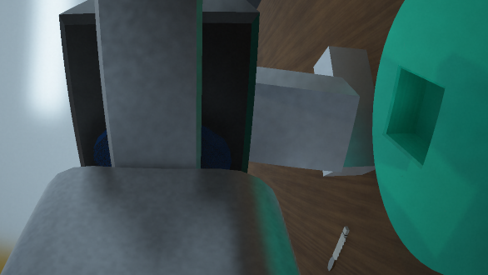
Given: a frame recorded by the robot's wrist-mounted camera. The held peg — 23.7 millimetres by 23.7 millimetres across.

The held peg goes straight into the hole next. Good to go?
Not yet. Tilt the held peg's tail end 5 degrees down in the image and 11 degrees closer to the camera, pivoting on its tip. Move the held peg 3 mm up in the image and 2 mm farther from the camera. Then slide it straight in.

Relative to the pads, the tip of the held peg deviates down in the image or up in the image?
Down

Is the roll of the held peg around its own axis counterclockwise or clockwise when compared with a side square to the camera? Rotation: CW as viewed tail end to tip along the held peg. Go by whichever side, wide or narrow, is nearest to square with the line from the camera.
Clockwise

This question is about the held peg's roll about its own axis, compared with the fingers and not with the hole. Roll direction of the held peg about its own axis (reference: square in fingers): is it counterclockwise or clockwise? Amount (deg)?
Counterclockwise, 8 degrees

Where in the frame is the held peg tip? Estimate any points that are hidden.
[342, 121]

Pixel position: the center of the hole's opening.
[410, 114]

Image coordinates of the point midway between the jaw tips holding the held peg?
[180, 96]

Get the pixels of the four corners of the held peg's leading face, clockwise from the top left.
[342, 77], [359, 96], [341, 172], [329, 141]

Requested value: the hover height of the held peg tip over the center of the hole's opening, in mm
29 mm
